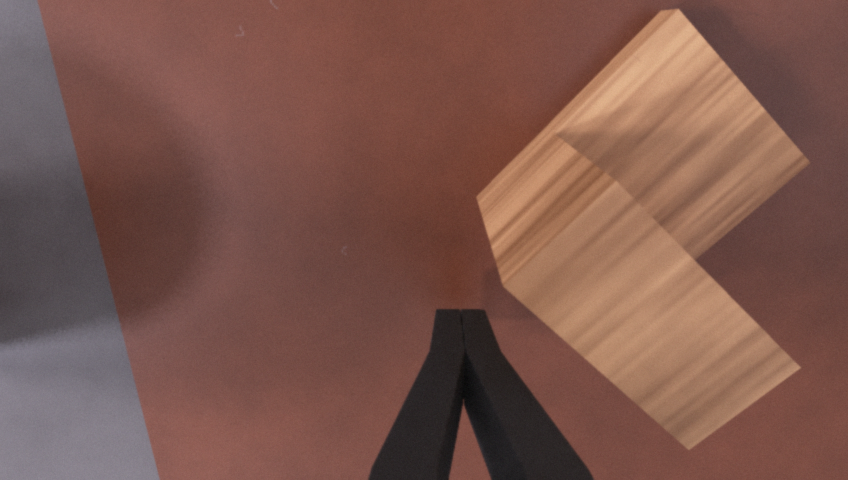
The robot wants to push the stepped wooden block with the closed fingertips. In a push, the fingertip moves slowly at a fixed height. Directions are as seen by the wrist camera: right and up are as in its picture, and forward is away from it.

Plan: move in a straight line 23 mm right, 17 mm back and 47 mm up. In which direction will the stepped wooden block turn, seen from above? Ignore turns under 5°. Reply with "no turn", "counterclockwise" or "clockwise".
clockwise
